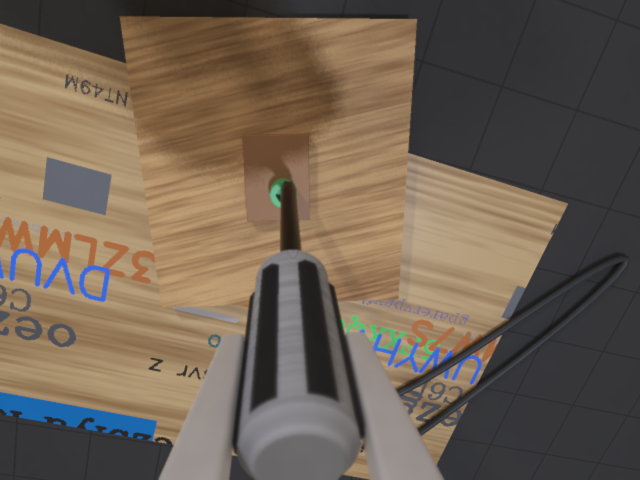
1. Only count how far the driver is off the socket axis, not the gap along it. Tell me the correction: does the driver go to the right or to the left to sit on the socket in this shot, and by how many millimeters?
To the left, 2.3 millimeters
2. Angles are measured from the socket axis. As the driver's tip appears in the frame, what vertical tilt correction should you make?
Tip tilted down
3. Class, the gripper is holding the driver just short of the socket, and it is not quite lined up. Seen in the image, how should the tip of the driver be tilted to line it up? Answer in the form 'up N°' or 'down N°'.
down 6°
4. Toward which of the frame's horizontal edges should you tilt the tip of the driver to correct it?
Toward the bottom edge
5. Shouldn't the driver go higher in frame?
No
